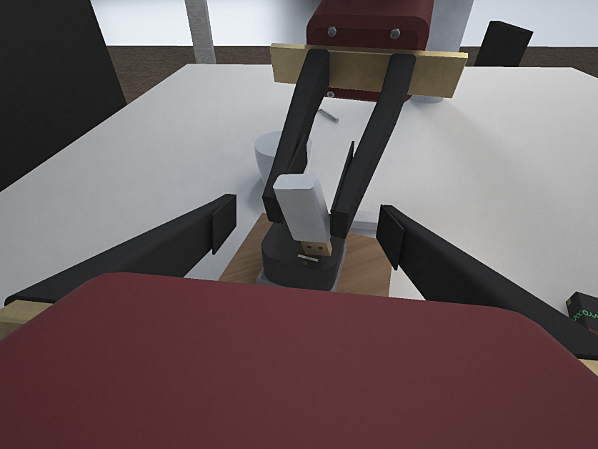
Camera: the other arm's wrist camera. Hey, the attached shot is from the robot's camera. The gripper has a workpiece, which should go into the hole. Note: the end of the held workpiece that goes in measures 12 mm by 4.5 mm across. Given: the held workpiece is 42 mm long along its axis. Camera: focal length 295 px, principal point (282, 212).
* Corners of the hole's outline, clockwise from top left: (297, 248), (322, 255), (319, 262), (294, 255)
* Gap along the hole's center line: 3.3 mm
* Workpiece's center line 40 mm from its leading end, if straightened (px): (325, 177)
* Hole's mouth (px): (308, 255)
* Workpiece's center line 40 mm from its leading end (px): (296, 184)
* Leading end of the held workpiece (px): (318, 251)

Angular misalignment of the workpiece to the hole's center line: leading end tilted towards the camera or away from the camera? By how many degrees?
Away, 4.9 deg

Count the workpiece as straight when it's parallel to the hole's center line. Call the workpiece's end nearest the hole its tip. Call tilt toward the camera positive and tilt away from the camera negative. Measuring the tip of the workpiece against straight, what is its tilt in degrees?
-4.9°
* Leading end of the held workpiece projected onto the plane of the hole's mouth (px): (318, 256)
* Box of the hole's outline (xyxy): [294, 248, 322, 262]

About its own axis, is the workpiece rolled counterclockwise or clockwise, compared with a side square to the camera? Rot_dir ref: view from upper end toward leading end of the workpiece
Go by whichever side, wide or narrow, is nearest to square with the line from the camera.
Clockwise
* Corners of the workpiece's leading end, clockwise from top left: (307, 246), (332, 248), (330, 256), (305, 254)

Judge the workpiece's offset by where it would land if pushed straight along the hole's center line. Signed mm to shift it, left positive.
4.6 mm
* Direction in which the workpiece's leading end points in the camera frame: [0.29, 0.71, 0.65]

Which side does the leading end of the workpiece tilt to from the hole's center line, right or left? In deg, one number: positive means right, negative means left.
15.2
